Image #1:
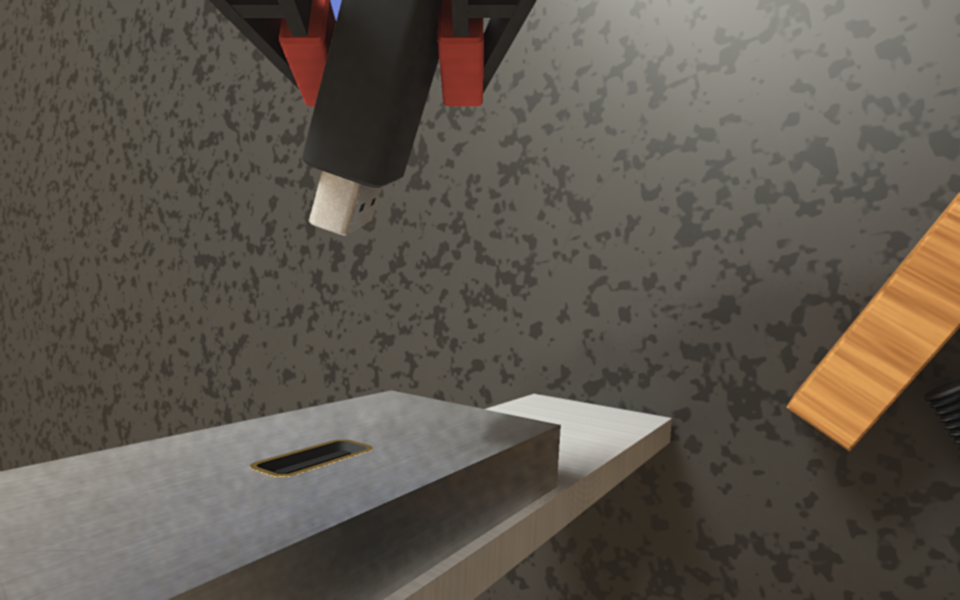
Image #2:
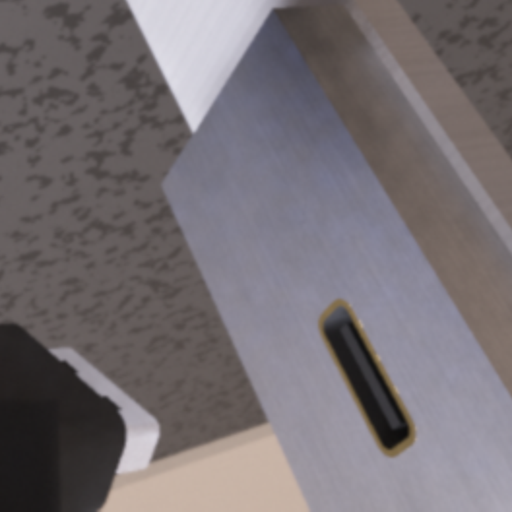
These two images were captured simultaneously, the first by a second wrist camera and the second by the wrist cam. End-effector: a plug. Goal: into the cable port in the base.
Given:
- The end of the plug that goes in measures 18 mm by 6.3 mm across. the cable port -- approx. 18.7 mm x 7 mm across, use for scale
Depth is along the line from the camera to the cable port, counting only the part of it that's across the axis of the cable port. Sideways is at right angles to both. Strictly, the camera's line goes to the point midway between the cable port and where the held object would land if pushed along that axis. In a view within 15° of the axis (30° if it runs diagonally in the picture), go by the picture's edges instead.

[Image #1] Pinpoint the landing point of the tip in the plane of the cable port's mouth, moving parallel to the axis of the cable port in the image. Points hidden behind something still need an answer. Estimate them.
[331, 451]

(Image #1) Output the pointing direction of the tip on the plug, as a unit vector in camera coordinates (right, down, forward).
[-0.33, 0.91, 0.27]

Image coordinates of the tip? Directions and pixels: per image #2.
[104, 405]

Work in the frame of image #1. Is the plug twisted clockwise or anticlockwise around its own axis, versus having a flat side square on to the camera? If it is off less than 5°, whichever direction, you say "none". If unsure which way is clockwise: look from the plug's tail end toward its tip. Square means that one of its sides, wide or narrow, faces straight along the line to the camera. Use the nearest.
clockwise

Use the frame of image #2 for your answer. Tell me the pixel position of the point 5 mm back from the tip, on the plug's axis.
[75, 408]

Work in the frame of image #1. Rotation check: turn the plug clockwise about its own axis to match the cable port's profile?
yes

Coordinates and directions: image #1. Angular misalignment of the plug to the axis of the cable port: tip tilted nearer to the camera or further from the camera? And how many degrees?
17.0° further

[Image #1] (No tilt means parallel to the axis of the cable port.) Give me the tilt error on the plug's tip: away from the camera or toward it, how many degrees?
Away from the camera, 17.0°

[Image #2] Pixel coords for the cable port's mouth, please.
[364, 375]

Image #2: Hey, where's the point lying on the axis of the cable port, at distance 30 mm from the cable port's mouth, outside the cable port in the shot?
[173, 420]

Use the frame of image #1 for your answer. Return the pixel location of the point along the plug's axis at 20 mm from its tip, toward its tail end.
[376, 99]

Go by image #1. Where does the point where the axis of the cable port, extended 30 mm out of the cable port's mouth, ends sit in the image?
[323, 270]

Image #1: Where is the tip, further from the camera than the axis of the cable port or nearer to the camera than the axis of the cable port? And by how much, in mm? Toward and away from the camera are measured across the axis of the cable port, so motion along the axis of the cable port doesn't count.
2.6 mm further

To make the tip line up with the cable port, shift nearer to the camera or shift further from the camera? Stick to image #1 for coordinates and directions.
nearer

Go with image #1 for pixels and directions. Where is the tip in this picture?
[342, 221]

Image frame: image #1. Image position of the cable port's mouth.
[315, 456]

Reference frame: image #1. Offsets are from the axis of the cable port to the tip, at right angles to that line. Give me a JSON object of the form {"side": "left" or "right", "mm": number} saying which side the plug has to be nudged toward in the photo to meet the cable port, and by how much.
{"side": "left", "mm": 2.6}

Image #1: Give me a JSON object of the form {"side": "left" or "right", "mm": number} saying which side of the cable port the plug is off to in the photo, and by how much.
{"side": "right", "mm": 2.6}

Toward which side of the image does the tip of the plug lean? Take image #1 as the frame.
Left

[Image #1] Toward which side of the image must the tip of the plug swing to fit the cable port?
Right

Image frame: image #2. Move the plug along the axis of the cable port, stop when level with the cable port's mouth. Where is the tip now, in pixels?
[350, 351]

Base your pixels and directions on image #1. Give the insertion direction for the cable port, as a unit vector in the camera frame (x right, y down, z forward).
[-0.06, 1.00, 0.05]

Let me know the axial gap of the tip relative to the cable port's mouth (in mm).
38.2
